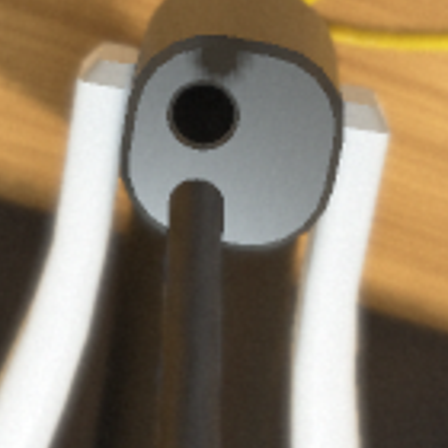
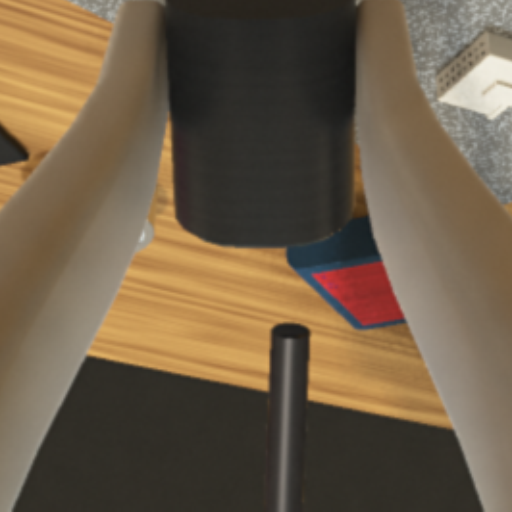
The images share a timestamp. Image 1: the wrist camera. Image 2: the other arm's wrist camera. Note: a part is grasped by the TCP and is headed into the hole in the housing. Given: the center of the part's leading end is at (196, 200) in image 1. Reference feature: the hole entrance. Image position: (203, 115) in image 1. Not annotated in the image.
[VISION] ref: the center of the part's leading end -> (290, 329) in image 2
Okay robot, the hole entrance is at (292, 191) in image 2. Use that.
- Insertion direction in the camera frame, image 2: [-0.01, -0.94, -0.33]
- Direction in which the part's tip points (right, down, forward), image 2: [0.04, -1.00, -0.07]
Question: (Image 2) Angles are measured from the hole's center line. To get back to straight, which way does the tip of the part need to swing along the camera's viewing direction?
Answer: Toward the camera
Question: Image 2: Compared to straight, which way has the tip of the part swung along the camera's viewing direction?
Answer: Away from the camera
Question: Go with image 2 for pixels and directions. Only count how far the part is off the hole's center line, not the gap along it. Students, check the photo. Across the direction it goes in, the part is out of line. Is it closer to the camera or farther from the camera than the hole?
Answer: Closer
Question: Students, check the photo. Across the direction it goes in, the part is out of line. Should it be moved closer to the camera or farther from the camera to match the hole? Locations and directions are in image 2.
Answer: Farther
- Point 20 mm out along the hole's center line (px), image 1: (196, 180)
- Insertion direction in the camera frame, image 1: [0.01, -0.39, 0.92]
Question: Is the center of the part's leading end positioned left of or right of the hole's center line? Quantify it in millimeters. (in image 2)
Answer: Left, 0.4 mm
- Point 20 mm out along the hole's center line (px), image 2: (294, 344)
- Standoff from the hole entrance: 15.7 mm
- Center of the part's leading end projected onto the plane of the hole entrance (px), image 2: (289, 205)
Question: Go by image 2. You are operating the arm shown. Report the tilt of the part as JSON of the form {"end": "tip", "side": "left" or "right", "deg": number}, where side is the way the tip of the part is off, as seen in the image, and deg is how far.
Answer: {"end": "tip", "side": "right", "deg": 3.0}
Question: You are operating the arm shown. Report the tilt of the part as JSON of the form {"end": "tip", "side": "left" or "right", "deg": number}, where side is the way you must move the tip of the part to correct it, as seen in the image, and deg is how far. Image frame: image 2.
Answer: {"end": "tip", "side": "left", "deg": 3.0}
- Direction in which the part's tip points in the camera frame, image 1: [0.00, -0.62, 0.79]
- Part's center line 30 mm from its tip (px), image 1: (187, 427)
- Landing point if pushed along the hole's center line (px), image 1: (201, 148)
